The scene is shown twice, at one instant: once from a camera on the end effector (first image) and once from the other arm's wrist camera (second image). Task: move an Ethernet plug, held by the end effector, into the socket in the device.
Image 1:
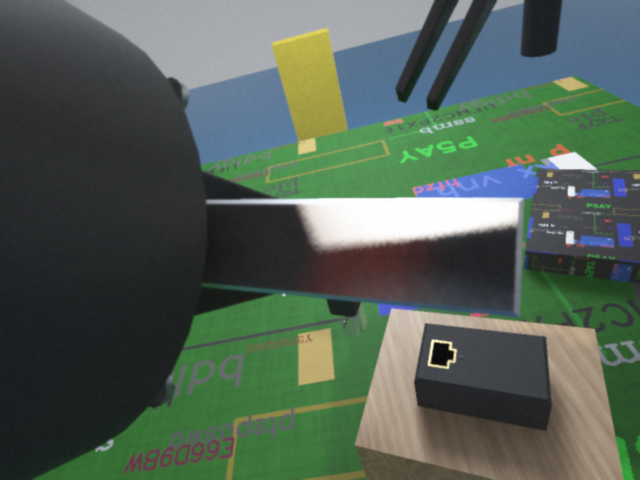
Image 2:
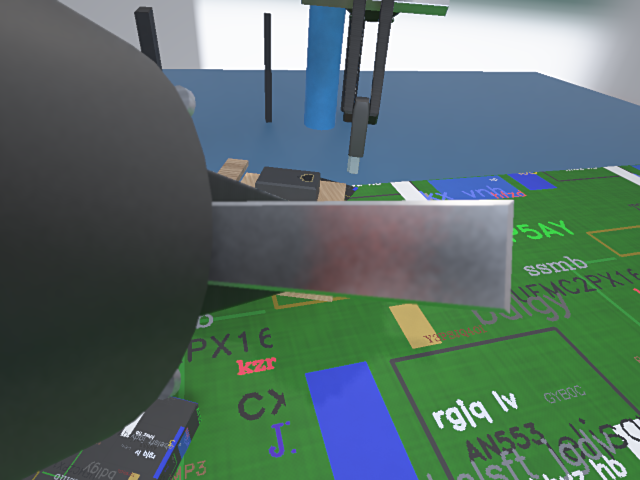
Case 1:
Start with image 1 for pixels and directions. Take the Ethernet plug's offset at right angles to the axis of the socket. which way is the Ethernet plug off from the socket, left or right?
left

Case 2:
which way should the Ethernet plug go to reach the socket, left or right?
right

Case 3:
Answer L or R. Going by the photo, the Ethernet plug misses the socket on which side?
L

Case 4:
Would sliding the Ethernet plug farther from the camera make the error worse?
Yes

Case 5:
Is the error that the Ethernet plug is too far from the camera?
Yes
